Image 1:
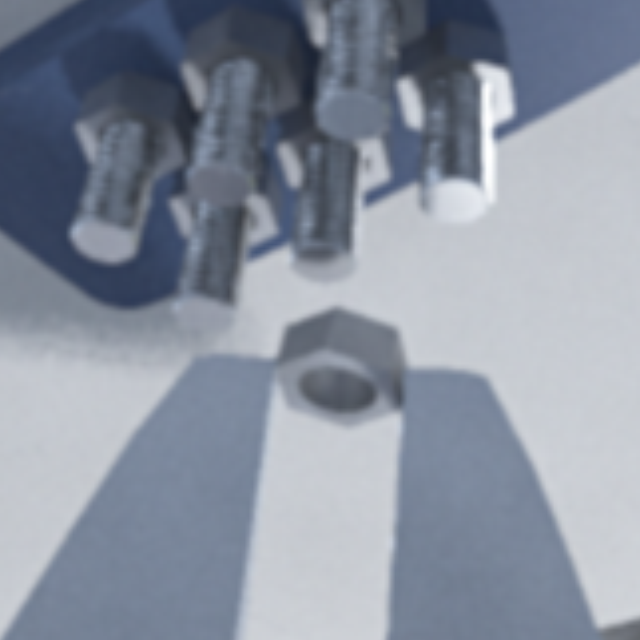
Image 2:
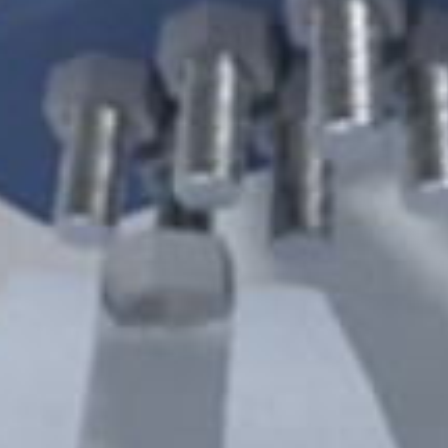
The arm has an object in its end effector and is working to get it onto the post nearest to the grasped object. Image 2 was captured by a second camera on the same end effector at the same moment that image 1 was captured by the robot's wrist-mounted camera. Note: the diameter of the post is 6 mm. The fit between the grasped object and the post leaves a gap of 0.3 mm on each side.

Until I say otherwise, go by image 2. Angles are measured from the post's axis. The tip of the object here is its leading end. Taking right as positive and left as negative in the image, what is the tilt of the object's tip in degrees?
-6°

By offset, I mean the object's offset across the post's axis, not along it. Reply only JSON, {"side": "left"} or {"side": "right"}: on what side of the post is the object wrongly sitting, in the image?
{"side": "left"}

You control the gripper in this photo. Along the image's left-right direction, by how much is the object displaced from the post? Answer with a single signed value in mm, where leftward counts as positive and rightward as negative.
+2.9 mm

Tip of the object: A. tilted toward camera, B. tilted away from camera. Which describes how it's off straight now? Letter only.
A

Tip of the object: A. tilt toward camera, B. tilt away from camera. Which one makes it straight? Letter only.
B

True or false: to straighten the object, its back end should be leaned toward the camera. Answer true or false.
true

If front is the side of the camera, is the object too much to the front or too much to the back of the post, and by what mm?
Too much to the front, 2.3 mm.

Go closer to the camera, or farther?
Farther.

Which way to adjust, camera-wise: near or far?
Far.
